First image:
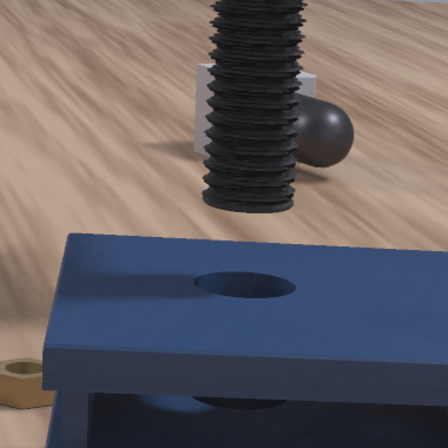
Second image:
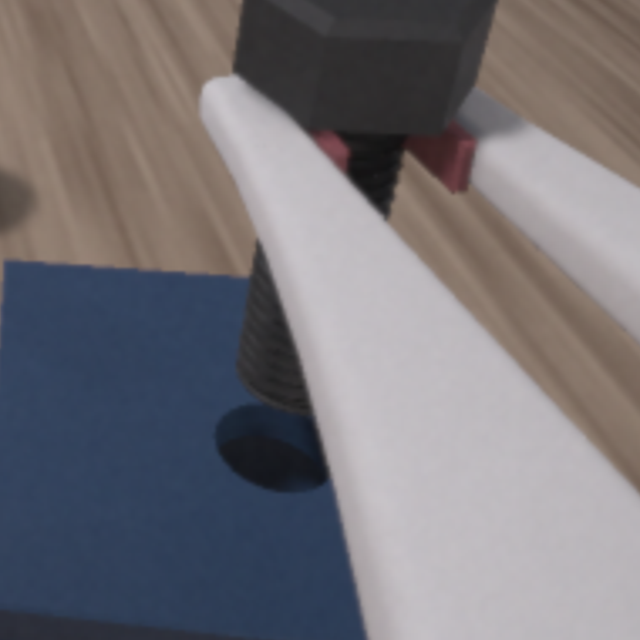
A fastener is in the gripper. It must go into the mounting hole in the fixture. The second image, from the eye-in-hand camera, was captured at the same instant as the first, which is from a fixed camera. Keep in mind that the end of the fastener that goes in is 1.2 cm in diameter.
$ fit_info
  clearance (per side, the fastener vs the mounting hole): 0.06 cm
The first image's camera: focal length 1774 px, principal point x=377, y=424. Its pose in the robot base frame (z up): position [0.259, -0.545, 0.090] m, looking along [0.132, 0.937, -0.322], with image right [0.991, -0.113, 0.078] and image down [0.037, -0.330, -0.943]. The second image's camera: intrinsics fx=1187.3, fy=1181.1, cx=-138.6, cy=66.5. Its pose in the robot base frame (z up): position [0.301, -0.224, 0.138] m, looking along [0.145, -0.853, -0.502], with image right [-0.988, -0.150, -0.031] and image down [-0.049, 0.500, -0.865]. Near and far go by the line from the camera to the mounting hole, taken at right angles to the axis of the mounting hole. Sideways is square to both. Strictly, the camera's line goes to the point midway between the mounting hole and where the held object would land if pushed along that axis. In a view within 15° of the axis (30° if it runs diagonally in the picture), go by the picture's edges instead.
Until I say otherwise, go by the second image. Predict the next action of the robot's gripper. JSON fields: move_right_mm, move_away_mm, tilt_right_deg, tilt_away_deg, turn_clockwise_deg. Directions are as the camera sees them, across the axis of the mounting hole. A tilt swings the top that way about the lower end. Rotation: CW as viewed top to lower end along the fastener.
{"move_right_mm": -0.1, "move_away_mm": -0.3, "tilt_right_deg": 0, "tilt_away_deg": 0, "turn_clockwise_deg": 0}
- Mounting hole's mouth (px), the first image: x=244, y=284
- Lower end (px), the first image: x=247, y=203
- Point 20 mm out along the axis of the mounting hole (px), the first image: x=253, y=128
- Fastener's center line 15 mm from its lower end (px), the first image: x=254, y=84
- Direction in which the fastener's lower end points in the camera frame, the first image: [-0.08, 0.94, 0.32]
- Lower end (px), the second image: x=290, y=377
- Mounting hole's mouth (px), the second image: x=274, y=446
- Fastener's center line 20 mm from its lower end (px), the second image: x=320, y=231
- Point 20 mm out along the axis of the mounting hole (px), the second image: x=302, y=312
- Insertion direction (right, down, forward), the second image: [0.03, 0.86, 0.50]
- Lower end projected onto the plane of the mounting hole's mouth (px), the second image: x=276, y=445
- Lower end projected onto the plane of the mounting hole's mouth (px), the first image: x=243, y=285
